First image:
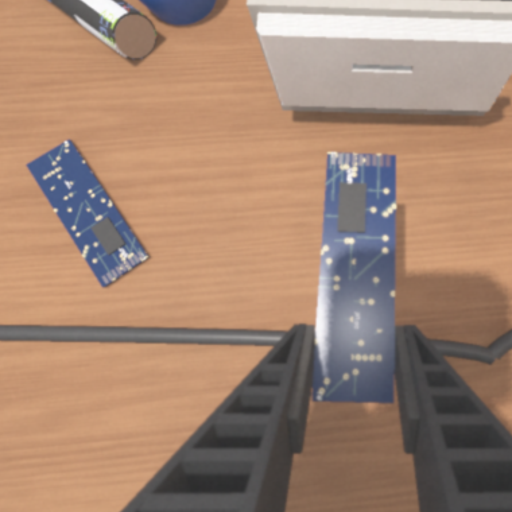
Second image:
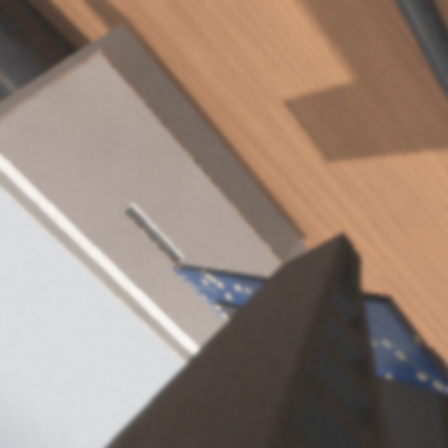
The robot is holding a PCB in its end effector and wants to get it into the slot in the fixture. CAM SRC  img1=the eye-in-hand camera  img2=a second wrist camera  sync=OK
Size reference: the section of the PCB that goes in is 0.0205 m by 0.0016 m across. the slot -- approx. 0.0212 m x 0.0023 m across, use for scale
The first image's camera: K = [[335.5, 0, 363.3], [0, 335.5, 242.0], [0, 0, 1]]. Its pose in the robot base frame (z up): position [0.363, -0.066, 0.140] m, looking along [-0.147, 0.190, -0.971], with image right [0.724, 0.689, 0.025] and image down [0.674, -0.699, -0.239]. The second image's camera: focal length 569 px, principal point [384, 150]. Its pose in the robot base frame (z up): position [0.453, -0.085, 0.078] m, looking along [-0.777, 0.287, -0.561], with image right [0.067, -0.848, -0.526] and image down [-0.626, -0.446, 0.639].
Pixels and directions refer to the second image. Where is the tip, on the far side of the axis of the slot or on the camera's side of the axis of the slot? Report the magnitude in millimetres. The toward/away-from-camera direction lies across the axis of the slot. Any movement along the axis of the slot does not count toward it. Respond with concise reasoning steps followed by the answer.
The second image: tip at [204, 296], slot at [155, 235]
The first image: tip at [361, 154], slot at [382, 68]
Let g be the gap along the axis, d the offset away from the second image's camera, and s the offset downward in the second image
s ≈ 13.6 mm
In the second image it looks 11.6 mm out along the axis: 0.34 g + 0.93 d - 0.11 s = 11.6
In the first image it looks 22.7 mm out along the axis: 0.75 g + 0.35 d - 0.56 s = 22.7
Solving: g = 40.8 mm, d = -0.8 mm
So: 0.8 mm to the camera's side
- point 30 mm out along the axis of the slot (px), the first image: [382, 142]
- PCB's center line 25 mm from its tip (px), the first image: [359, 234]
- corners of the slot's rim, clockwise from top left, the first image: [353, 65], [412, 67], [411, 71], [353, 70]
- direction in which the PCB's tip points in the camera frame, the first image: [0.03, -0.97, 0.24]
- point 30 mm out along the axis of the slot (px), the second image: [200, 236]
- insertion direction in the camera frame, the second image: [-0.67, 0.10, 0.74]
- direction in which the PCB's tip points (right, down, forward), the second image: [-0.68, 0.08, 0.73]
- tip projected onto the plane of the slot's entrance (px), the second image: [140, 283]
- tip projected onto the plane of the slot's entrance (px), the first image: [363, 41]

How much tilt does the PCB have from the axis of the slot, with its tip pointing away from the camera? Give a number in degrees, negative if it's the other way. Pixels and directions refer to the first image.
0

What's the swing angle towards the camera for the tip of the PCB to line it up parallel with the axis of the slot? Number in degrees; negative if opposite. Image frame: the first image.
0
